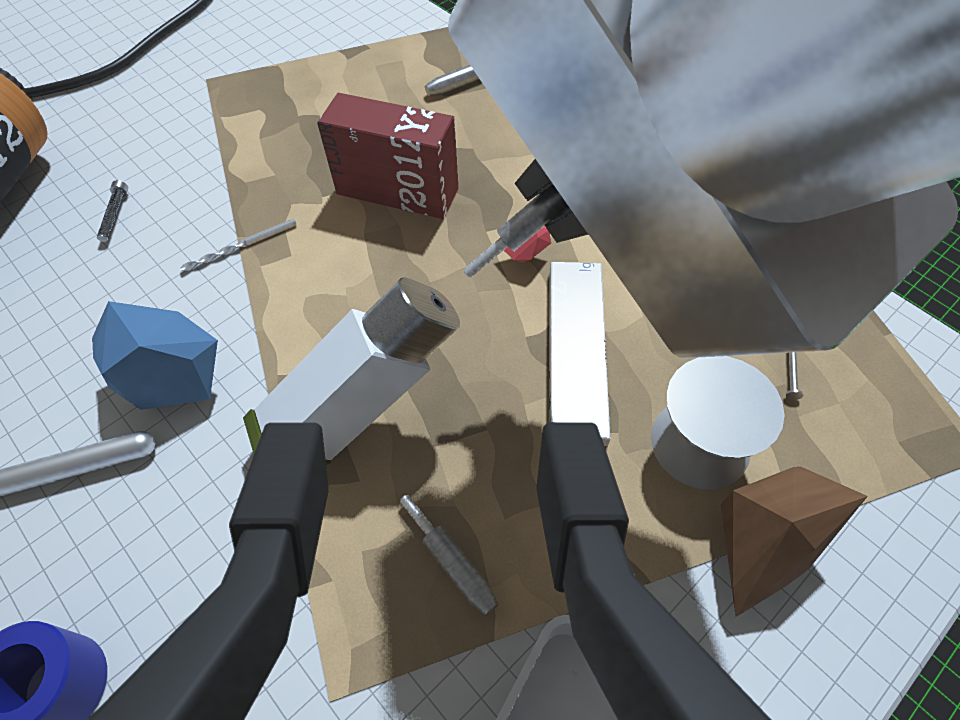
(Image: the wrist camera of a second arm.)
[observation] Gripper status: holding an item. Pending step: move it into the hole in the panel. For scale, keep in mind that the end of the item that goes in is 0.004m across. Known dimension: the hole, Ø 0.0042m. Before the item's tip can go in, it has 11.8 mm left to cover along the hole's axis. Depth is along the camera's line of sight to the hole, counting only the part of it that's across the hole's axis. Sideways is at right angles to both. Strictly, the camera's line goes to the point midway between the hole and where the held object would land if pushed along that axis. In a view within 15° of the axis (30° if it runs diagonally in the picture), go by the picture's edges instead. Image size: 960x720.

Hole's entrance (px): (438, 303)
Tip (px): (466, 274)
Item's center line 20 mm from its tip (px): (510, 236)
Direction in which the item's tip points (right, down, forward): [-0.75, 0.59, 0.29]
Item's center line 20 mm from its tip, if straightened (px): (507, 234)
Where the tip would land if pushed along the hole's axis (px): (443, 296)

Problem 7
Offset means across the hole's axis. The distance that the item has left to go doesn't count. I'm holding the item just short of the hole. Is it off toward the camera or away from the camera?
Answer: It's off away from the camera.

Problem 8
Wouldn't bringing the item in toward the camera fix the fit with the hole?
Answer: Yes

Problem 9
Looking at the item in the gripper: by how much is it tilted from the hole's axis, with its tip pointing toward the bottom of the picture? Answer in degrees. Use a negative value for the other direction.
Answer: -3

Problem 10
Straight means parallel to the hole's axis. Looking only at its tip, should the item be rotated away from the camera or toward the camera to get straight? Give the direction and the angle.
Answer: Away from the camera, 5°

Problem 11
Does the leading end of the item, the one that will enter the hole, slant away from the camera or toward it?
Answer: toward
